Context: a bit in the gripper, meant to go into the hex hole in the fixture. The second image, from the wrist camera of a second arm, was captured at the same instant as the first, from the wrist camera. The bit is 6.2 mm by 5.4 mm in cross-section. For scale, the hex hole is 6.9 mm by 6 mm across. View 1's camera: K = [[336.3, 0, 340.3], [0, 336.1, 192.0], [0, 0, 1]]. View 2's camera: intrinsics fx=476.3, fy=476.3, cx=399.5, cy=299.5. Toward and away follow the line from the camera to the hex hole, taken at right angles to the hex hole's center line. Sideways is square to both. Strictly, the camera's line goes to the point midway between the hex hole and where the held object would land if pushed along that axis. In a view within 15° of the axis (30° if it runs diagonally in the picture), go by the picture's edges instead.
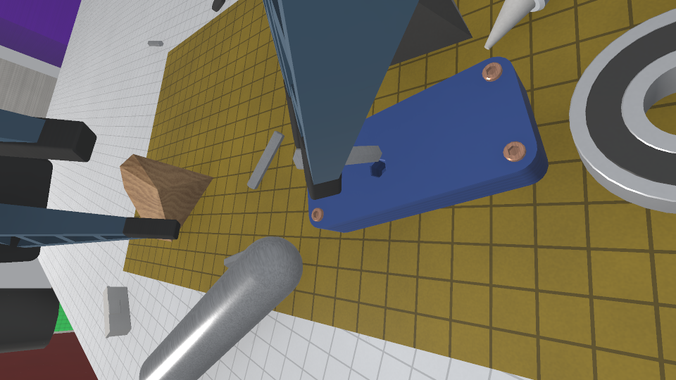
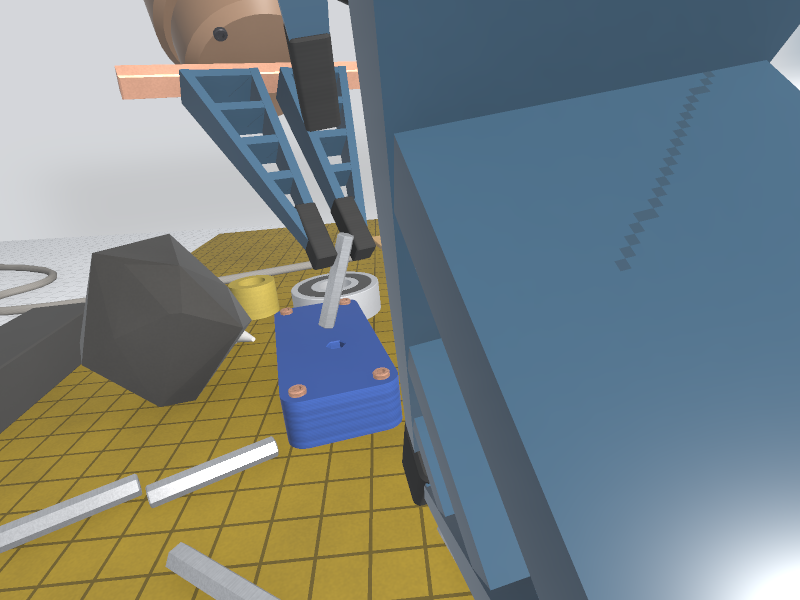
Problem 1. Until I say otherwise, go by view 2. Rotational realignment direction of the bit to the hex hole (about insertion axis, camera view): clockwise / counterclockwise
clockwise

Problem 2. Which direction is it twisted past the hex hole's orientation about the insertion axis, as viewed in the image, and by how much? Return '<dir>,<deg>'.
counterclockwise,10

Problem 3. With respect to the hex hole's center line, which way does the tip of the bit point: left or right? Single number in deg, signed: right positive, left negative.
-19

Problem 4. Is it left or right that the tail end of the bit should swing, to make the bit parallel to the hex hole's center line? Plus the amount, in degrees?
left, 19°

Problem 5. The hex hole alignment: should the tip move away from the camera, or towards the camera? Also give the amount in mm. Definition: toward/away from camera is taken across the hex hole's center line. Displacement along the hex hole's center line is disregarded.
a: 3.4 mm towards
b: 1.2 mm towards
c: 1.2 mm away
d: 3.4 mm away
a

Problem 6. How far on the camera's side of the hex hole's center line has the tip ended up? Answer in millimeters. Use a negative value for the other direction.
-3.4

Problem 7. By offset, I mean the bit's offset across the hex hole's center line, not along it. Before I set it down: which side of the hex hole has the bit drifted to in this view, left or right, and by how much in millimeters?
Left, 2.5 millimeters
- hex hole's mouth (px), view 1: (377, 167)
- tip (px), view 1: (375, 153)
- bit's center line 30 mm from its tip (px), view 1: (313, 157)
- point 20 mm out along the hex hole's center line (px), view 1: (342, 151)
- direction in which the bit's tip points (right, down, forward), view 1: [0.63, -0.13, 0.76]
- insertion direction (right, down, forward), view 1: [0.64, 0.20, 0.74]
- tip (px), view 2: (326, 325)
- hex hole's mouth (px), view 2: (336, 344)
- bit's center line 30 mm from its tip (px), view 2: (342, 249)
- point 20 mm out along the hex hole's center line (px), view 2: (328, 293)
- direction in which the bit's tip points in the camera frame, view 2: [-0.24, 0.92, 0.32]
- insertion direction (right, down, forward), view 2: [0.09, 0.94, 0.34]
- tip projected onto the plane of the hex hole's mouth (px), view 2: (328, 341)
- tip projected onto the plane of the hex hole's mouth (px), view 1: (385, 158)

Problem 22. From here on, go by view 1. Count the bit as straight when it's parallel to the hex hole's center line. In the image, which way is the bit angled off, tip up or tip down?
Tip up

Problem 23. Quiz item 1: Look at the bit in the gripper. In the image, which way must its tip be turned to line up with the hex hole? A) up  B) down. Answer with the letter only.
B

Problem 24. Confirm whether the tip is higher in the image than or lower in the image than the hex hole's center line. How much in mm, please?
higher, 4.0 mm

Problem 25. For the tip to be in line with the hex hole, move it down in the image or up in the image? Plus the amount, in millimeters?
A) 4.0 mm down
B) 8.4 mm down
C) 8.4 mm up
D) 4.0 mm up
A
